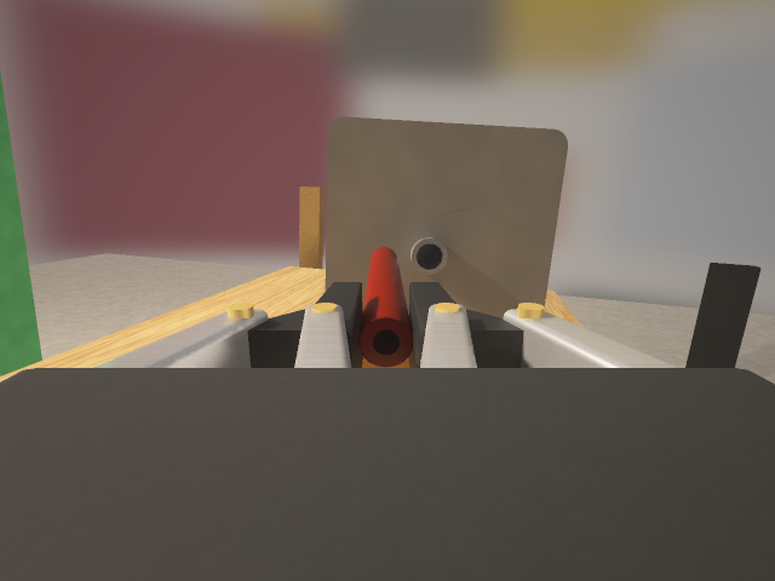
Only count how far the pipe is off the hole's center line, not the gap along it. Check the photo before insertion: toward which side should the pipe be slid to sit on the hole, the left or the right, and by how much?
The right, 21.3 mm

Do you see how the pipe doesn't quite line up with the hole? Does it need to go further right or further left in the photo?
It needs to go further right.
